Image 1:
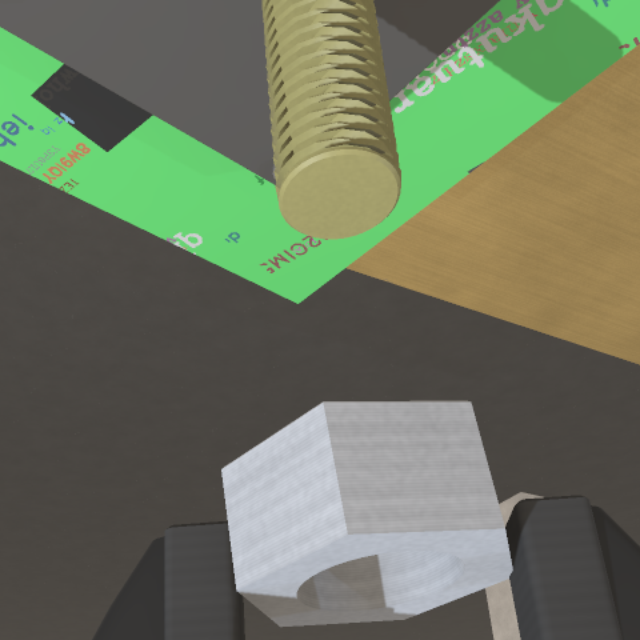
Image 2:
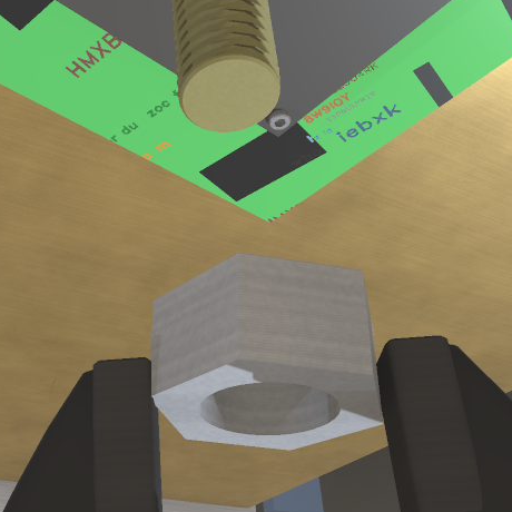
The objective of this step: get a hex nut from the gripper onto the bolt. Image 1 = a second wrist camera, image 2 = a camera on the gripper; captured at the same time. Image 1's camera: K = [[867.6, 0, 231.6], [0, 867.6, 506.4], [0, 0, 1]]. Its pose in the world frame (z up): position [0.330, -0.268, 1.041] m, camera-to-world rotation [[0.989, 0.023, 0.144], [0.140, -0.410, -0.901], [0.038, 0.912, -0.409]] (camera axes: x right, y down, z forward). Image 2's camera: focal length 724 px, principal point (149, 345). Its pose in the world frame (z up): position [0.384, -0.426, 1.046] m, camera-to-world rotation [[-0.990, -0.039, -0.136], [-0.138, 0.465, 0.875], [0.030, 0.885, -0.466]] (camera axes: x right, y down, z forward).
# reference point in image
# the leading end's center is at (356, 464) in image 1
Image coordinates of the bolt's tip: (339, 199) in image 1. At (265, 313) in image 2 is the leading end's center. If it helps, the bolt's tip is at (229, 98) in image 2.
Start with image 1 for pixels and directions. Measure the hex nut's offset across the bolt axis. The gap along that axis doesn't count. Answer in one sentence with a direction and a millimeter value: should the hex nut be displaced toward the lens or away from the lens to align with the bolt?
It should be displaced 1 mm away from the lens.

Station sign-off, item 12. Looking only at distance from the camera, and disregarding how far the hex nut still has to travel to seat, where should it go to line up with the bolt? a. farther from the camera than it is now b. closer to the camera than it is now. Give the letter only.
a

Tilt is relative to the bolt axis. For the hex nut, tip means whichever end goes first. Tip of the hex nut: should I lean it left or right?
Right.

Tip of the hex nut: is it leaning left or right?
Left.

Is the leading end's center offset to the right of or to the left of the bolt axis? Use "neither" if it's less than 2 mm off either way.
neither

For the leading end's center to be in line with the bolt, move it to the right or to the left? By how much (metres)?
0.001 m right
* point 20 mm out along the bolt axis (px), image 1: (355, 331)
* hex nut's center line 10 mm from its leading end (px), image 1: (373, 550)
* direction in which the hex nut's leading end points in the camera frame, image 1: [-0.12, -0.90, 0.42]
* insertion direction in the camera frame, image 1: [-0.04, -0.91, 0.41]
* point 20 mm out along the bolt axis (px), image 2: (241, 201)
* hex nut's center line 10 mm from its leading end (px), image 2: (267, 383)
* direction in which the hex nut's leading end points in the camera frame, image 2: [0.05, -0.89, 0.45]
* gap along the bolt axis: 0.038 m
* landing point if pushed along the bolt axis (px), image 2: (240, 101)
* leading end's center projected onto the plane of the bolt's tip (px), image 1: (327, 194)

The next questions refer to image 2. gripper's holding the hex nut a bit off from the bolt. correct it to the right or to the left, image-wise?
to the left

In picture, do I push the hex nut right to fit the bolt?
No
